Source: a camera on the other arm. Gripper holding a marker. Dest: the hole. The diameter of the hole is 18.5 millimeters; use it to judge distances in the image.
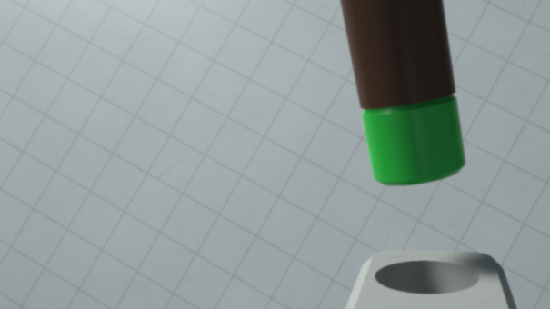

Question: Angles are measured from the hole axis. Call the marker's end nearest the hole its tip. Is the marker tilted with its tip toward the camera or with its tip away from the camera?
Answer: It's tilted 3° with its tip away from the camera.

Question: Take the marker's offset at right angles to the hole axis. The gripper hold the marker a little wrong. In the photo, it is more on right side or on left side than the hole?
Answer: Left side

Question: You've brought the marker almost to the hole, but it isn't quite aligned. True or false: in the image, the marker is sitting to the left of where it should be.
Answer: True

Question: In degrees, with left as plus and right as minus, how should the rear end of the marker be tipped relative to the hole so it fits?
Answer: -10°

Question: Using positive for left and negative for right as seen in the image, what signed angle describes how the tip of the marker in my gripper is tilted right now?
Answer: -10°

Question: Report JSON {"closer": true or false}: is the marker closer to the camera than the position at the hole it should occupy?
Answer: {"closer": false}

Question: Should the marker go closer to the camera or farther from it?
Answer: Closer

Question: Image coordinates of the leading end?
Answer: (420, 174)

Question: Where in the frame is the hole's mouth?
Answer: (426, 275)

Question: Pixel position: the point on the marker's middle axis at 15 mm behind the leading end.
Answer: (406, 90)

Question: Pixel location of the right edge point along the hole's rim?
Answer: (479, 276)

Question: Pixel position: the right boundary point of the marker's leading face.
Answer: (461, 168)

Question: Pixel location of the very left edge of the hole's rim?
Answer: (374, 274)

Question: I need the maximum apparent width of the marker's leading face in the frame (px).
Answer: 82

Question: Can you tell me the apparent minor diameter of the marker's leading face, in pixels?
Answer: 17

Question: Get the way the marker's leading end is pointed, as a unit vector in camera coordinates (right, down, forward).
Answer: [0.16, 0.94, 0.29]

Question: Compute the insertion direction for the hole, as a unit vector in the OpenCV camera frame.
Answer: [-0.02, 0.97, 0.24]

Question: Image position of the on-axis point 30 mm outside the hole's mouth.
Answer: (430, 103)

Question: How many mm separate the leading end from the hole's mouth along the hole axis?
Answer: 17.1 mm

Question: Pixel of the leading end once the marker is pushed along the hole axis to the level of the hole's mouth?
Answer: (418, 265)
